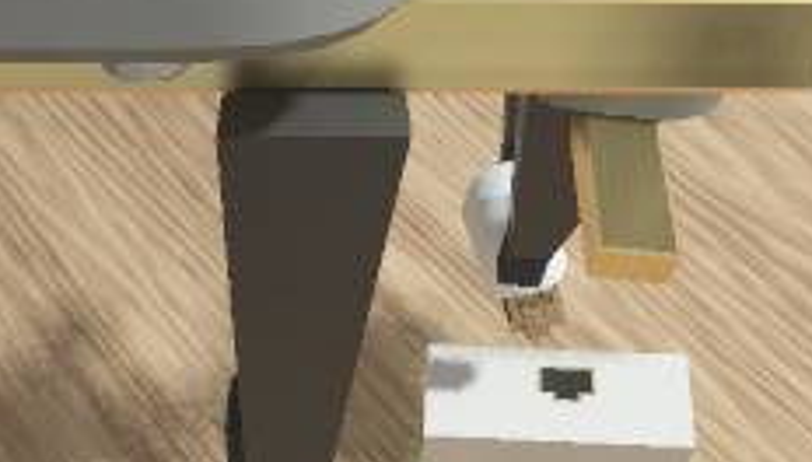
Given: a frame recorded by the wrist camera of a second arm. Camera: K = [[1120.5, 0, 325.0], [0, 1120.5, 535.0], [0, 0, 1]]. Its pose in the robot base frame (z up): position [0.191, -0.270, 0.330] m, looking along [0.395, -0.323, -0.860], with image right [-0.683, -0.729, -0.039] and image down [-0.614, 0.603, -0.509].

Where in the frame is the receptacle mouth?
[566, 380]
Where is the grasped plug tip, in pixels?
[537, 318]
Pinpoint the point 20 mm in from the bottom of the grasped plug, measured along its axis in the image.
[520, 255]
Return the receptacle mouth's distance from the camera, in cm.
27.4 cm
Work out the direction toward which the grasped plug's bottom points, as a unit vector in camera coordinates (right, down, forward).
[0.33, 0.50, 0.80]
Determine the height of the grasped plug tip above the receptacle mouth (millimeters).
21 mm
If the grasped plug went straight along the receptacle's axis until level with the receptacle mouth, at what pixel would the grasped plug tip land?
[526, 379]
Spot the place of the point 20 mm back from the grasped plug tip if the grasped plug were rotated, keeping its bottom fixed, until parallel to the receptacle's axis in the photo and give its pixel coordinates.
[549, 252]
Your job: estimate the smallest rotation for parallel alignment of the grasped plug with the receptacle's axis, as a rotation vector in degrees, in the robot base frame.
[12, -13, 0]
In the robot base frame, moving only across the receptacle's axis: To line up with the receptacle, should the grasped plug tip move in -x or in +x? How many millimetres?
-x, 7 mm
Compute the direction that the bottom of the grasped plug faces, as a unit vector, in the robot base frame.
[-0.22, -0.20, -0.95]
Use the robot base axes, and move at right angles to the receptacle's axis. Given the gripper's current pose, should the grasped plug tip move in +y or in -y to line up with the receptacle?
-y
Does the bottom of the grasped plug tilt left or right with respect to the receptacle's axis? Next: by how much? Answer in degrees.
Right, 17°
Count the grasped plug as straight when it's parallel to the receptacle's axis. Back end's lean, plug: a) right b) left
b
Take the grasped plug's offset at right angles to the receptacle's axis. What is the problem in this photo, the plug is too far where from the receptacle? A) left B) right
A
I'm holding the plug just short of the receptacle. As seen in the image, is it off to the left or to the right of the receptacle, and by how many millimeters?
To the left, 9 mm
